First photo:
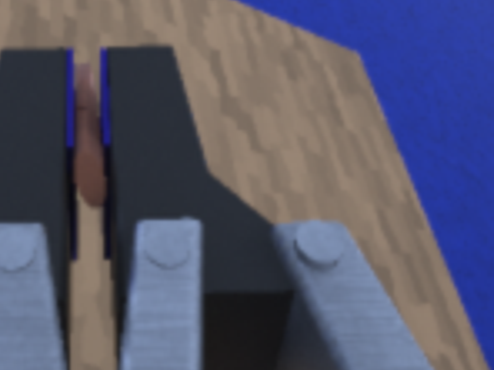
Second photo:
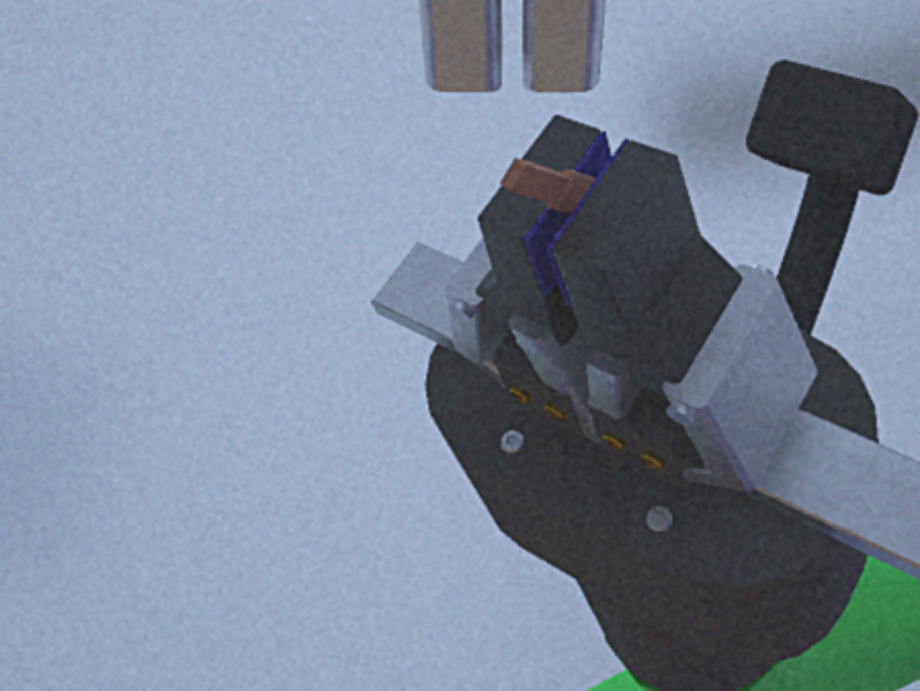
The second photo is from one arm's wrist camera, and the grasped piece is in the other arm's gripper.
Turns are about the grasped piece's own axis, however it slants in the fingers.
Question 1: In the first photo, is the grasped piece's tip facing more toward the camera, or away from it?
away
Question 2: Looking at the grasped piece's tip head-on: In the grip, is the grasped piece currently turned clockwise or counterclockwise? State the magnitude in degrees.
clockwise, 13°
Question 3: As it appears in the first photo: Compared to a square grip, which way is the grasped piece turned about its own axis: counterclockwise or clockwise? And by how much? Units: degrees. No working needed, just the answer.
counterclockwise, 13°
